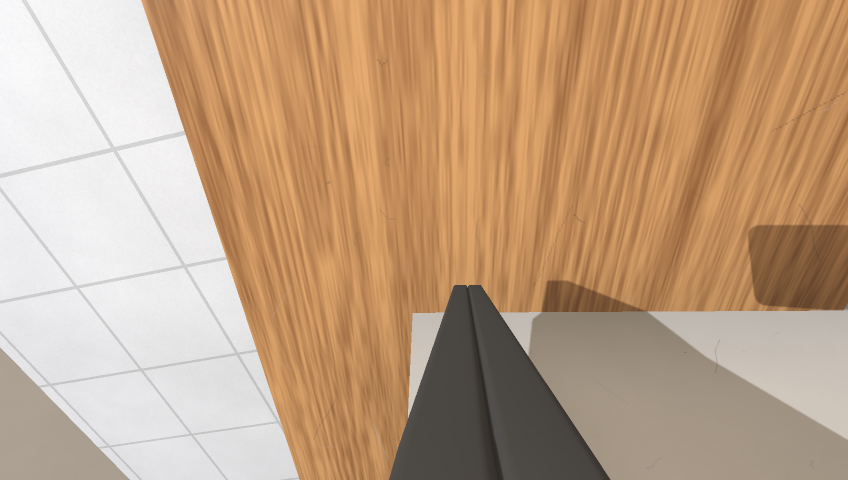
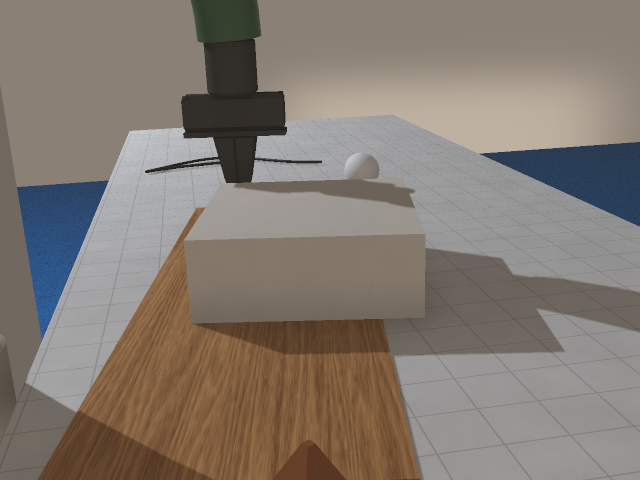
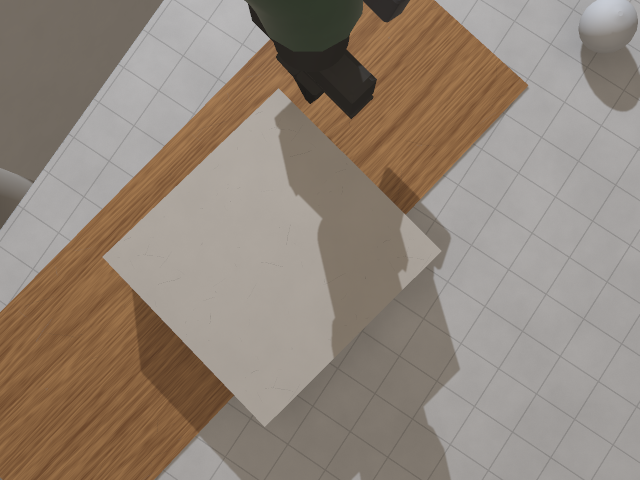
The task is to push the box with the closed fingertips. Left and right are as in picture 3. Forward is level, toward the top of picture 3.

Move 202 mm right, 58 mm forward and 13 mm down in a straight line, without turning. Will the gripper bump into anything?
No.
